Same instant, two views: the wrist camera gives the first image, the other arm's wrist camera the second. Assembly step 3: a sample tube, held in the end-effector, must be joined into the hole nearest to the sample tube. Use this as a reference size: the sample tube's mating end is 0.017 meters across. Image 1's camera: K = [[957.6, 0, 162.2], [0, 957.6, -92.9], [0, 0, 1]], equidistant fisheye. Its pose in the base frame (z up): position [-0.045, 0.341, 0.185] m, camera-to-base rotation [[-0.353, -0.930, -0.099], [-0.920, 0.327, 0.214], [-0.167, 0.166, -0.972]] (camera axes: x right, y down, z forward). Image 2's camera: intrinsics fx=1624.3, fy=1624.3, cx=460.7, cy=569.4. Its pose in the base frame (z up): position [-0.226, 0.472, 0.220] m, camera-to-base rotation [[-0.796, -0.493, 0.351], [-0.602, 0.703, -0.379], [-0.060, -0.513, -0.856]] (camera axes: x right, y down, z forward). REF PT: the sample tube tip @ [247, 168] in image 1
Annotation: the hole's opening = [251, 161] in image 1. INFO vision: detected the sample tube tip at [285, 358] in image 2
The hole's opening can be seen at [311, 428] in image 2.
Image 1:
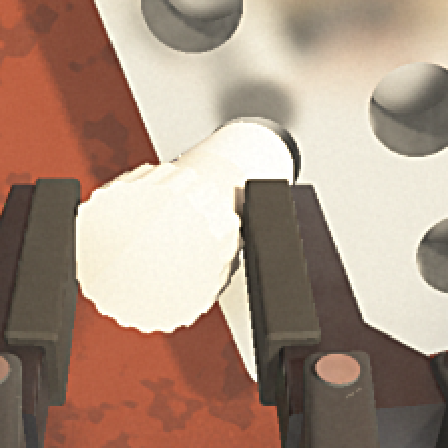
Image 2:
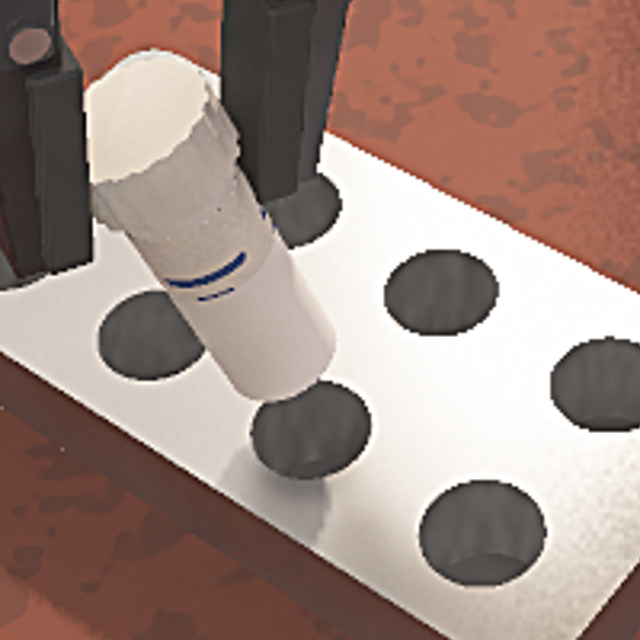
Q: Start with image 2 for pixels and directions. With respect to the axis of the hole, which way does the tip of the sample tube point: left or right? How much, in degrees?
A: 14 deg right
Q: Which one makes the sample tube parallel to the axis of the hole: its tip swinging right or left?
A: left
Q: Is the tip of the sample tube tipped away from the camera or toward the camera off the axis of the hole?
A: toward
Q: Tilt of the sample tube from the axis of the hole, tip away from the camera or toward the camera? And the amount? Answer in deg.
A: 6 deg toward
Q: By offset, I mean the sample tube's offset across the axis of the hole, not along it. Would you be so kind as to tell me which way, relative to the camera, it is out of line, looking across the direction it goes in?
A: Away from the camera
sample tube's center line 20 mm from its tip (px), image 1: [210, 200]
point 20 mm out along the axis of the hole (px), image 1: [242, 211]
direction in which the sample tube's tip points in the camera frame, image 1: [0.36, 0.01, 0.93]
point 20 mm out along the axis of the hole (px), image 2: [291, 344]
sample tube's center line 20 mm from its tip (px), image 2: [225, 267]
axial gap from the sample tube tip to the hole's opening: 12 mm
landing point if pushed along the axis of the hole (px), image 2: [297, 409]
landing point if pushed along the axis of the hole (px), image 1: [252, 140]
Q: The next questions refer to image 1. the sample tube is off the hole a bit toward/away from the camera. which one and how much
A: toward, 4 mm
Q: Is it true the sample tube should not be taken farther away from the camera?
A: No
